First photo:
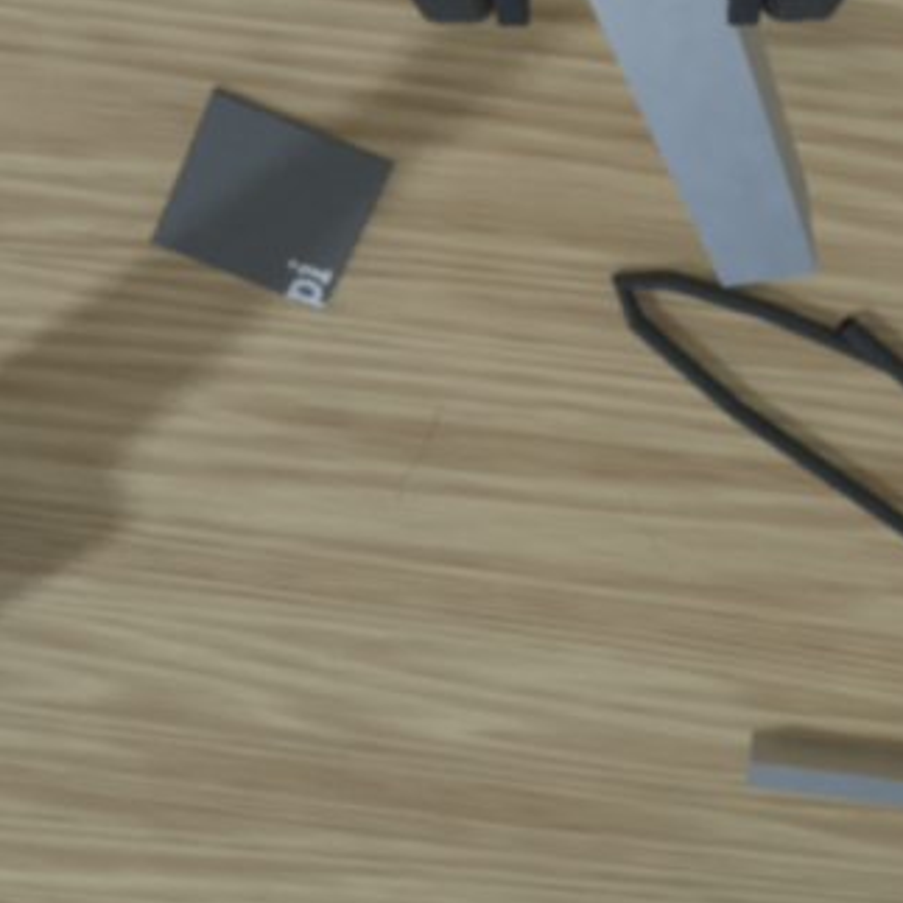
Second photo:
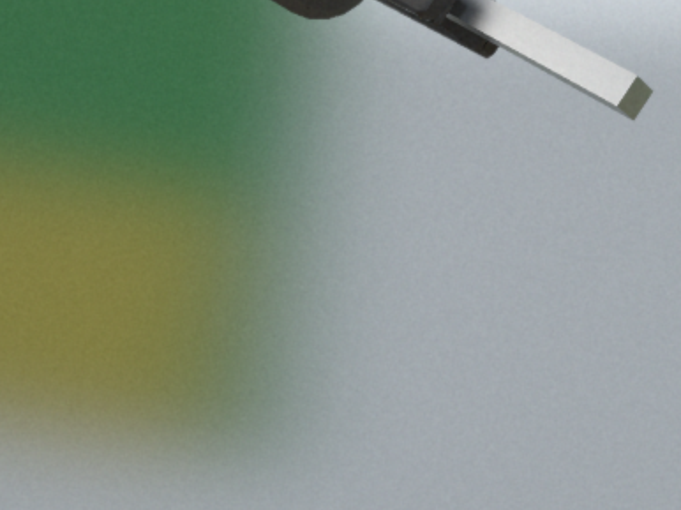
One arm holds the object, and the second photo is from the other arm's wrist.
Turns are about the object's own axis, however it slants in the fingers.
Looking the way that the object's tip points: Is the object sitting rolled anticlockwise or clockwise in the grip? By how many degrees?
anticlockwise, 5°
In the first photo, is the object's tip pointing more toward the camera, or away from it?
away
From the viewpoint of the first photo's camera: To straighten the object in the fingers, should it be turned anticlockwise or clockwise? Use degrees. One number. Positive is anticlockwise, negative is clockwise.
-5
